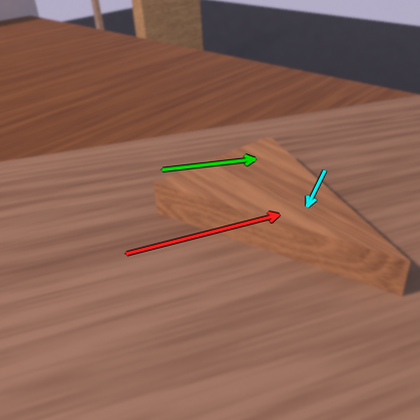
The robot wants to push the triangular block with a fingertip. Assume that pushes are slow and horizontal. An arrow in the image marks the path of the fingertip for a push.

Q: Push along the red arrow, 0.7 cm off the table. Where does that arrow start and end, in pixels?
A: From (127, 253) to (277, 215)

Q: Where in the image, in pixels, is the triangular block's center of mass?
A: (266, 200)

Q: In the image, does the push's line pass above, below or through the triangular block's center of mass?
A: Below it

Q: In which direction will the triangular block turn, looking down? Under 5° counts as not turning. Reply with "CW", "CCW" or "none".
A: CCW
